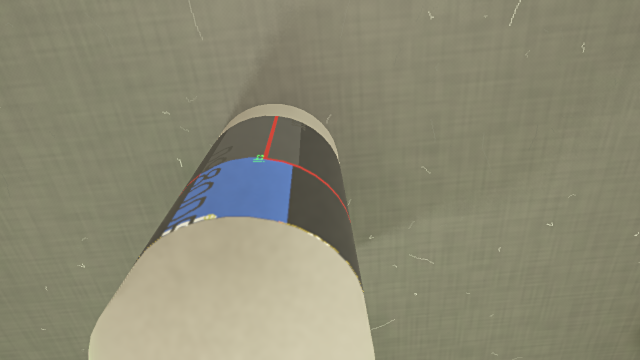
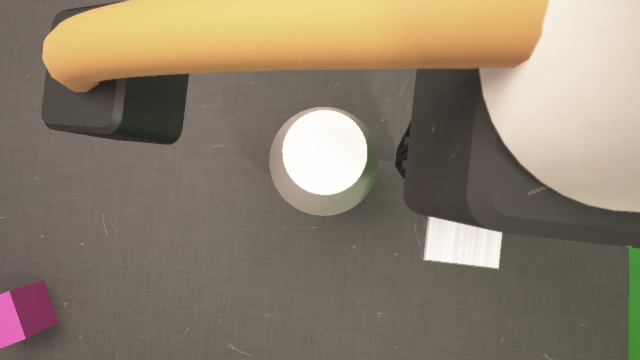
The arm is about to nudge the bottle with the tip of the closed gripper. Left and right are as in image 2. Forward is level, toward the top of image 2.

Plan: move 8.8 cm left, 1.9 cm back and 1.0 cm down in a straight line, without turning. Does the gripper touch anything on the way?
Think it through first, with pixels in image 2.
Path of the gripper's tip: [400, 158] to [257, 189]
Height above the table: 1.4 cm to 0.4 cm
After 1.8 cm, a finger hits the bottle at [378, 163].
Answer: Yes.
